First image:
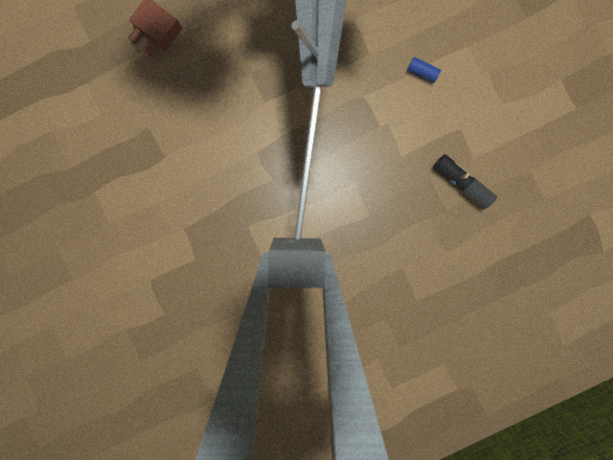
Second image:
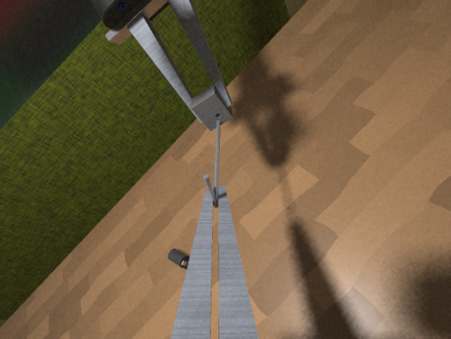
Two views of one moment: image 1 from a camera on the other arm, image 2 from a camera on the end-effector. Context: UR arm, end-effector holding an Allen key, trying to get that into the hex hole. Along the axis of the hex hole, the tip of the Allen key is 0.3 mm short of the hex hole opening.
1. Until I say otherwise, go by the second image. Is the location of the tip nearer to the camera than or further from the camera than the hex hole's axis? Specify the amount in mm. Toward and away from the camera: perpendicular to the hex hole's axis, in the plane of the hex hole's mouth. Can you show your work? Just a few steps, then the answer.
The second image: tip at (218, 121), hex hole at (218, 115)
The first image: tip at (297, 238), hex hole at (292, 241)
Let g be the gap along the axis, d the offset away from the second image's camera, and s the offset to the right in the second image
s ≈ 0.1 mm
In the second image it looks 4.6 mm out along the axis: 0.53 g + 0.85 d = 4.6
In the first image it looks 1.2 mm out along the axis: 0.98 g + 0.18 d + 0.11 s = 1.2
Solving: g = 0.2 mm, d = 5.3 mm
Answer: 5.3 mm further

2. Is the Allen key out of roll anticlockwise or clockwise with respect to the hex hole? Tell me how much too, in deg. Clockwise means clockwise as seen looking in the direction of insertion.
Unclear from this view: probably between 63° clockwise and 2° clockwise. A closer look or another angle would help.

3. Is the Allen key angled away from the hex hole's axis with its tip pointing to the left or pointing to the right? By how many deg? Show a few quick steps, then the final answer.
Tip at (218, 121)
50 mm back along its center line: (217, 165)
If it were straight, that would be at (222, 161)
The difference has a component of 5.5 px to the left
At about 1.42 px/mm, that's 5.5 / 1.42 = 3.9 mm
Its back end leans asin(3.9 / 50) = 4° that way, so its tip points to the right
Answer: 4° right

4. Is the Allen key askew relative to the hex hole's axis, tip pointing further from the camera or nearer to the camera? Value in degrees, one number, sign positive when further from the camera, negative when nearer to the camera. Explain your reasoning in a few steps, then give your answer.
If it were straight, the Allen key would be seen about 33° from end-on
It's seen about 38° from end-on
Its back end leans 38 - 33 = 5° further from the camera, so its tip points nearer to the camera
Answer: -5
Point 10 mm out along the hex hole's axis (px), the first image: (292, 220)
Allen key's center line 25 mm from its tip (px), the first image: (304, 187)
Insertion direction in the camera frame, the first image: [-0.03, 0.98, 0.18]
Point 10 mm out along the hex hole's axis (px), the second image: (218, 122)
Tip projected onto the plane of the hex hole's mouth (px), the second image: (218, 121)
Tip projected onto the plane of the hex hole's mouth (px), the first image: (297, 239)

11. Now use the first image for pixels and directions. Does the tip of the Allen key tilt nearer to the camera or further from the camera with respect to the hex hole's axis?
Nearer

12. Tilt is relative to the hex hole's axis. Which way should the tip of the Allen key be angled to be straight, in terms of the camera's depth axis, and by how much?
Away from the camera, 2°

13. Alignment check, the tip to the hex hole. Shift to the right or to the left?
Left

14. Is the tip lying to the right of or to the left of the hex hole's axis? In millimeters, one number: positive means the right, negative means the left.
2.5
